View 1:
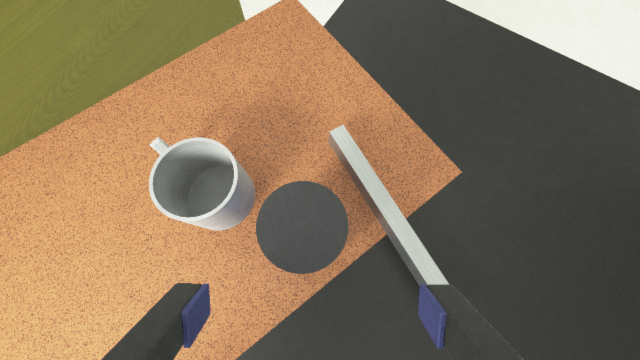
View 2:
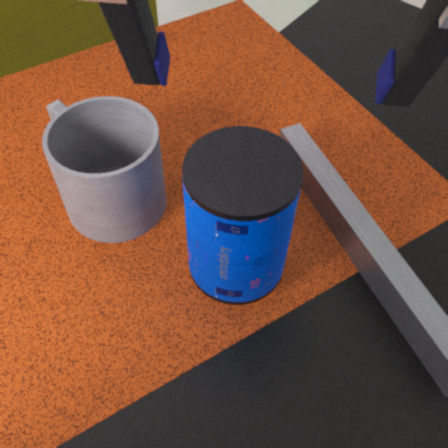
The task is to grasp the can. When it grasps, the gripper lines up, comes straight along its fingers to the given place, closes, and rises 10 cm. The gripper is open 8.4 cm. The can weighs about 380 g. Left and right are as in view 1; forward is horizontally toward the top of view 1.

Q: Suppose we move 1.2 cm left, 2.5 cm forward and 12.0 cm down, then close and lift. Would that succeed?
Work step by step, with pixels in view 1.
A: Open fingertips: [251, 247] and [350, 248]
Their height above the table: 8.9 cm
Way in: clear.
The fingers overlap it by 2.6 cm from their tips.
Width at the pads: 6.9 cm
Once gripped, the pads press on it about 15° from head-on.
Weight: about 380 g
Center of mass: [304, 232]
The pads can hold that.
Answer: Yes.

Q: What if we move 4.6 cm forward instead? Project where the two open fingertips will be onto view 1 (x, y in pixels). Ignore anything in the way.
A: [222, 187] and [408, 189]

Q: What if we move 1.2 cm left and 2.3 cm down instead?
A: [203, 292] and [376, 292]

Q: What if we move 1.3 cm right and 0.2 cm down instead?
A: [243, 297] and [446, 298]
